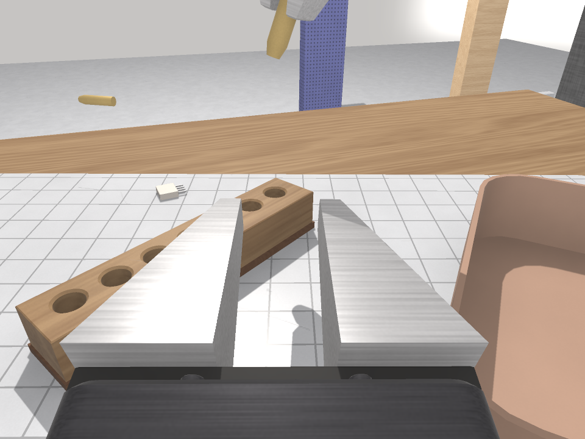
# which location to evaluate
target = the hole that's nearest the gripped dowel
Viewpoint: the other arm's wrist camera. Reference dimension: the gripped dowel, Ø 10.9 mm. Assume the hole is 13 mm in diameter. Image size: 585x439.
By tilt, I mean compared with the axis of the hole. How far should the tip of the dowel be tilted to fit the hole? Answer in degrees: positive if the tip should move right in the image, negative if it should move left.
+20°

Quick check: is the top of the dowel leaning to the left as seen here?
No.

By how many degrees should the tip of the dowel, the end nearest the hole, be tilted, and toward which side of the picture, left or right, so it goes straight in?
20° to the right
